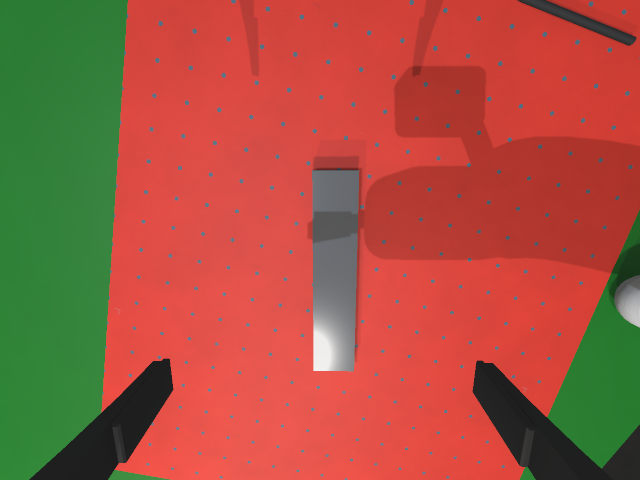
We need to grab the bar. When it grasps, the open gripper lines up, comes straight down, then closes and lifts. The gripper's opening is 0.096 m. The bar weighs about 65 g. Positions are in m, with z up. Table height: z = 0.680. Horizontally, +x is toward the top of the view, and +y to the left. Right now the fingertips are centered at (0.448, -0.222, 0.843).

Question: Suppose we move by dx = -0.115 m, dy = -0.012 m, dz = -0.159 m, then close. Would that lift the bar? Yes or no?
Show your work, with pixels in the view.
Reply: Open fingertips: (280, 375) and (391, 376)
Their height above the table: 0.005 m
Way in: clear.
Between the pads: nothing. They close 0.005 m to the side of it.
Answer: No
